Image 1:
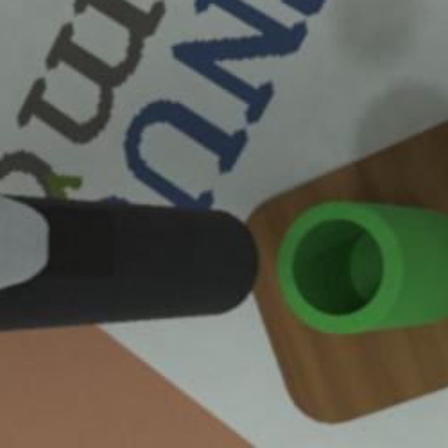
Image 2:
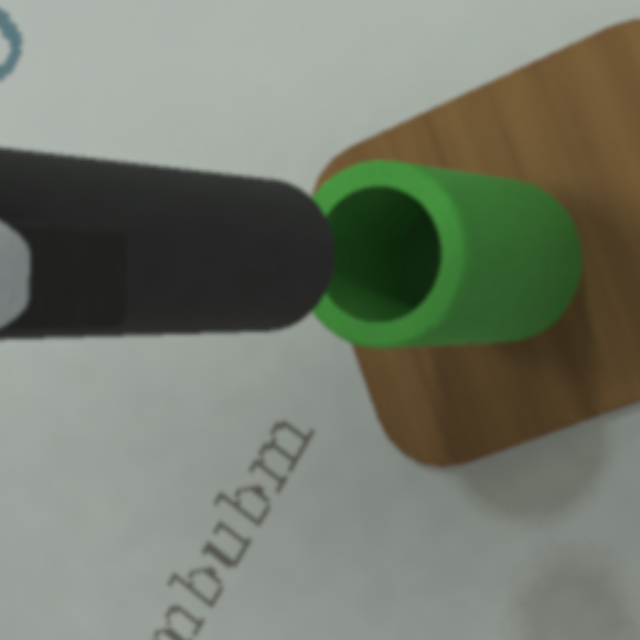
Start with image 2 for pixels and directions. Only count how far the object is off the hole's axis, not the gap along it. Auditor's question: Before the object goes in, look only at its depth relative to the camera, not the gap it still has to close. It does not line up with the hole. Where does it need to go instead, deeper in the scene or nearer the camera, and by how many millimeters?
Deeper in the scene, 4.2 mm

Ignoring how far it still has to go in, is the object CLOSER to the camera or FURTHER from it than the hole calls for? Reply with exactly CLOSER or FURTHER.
CLOSER

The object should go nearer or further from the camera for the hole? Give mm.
Further, 4.2 mm.

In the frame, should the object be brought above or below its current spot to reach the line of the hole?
Above

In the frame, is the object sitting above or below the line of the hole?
Below

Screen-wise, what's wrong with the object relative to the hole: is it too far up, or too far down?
It's too far down on the screen.
